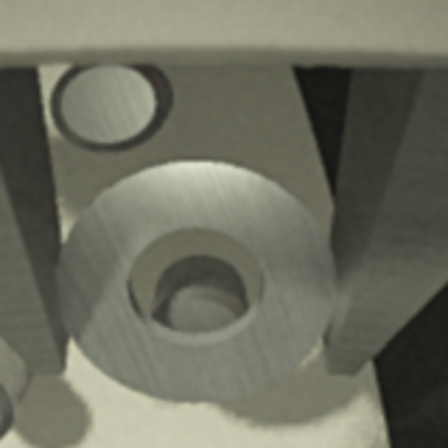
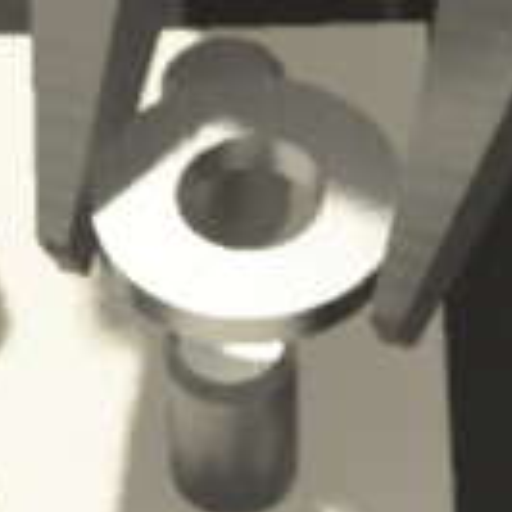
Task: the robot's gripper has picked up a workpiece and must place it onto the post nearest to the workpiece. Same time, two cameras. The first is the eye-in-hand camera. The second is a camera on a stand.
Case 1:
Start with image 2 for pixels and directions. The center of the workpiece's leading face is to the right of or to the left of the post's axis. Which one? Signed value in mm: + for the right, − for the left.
3.1
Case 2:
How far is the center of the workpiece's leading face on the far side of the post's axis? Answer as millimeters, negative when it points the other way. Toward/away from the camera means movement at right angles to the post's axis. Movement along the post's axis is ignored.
12.1
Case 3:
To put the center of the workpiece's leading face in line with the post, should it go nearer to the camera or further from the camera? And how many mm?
12.1 mm nearer
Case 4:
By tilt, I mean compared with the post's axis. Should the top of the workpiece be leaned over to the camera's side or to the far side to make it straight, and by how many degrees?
To the camera's side, 1.9 degrees.
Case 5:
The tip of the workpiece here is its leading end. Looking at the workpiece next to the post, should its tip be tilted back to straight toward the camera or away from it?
Its tip should be tilted back away from the camera.
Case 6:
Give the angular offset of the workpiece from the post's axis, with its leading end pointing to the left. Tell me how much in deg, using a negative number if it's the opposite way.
0.4
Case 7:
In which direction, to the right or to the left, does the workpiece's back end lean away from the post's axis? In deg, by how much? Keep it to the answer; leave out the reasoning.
0.4° right
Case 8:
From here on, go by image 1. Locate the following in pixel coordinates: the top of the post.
(201, 335)
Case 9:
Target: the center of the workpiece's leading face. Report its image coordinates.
(196, 278)
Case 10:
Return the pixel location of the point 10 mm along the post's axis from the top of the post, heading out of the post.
(201, 355)
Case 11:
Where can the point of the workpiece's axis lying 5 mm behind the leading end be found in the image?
(195, 285)
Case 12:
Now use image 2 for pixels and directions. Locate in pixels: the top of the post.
(229, 340)
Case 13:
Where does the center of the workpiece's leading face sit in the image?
(249, 226)
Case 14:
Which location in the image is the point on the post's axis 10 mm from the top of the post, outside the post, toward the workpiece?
(227, 292)
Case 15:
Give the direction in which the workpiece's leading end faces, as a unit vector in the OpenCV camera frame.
[0.03, 0.51, 0.86]
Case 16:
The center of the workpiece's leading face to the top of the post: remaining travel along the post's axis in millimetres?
7.5 mm
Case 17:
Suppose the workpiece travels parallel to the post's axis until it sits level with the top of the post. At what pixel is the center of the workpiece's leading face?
(251, 263)
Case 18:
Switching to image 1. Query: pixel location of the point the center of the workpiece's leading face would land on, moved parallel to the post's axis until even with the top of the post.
(196, 267)
